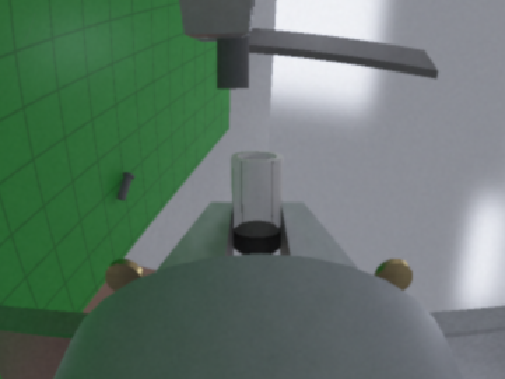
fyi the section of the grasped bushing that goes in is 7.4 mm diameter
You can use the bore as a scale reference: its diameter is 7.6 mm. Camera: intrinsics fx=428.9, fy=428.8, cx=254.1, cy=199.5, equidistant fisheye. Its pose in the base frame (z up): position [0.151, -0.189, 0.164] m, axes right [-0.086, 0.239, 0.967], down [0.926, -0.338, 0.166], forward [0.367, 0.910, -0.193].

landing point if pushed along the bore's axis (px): (233,155)
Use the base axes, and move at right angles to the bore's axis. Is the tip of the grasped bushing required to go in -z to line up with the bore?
no
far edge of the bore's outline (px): (256,152)
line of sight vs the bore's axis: 77.7°
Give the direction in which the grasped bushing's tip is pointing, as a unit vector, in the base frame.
[0.99, -0.07, 0.11]
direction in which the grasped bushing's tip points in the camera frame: [0.00, 0.96, 0.28]
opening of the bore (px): (257,155)
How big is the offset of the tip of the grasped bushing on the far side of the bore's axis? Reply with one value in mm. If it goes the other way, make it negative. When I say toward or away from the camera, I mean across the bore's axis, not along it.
+0.4
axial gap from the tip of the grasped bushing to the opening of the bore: 16.1 mm
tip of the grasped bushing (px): (233,88)
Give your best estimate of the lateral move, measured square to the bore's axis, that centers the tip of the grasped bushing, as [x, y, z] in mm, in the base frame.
[-0.5, 1.1, 5.4]
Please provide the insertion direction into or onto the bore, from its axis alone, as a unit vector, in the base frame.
[0.99, -0.04, 0.10]
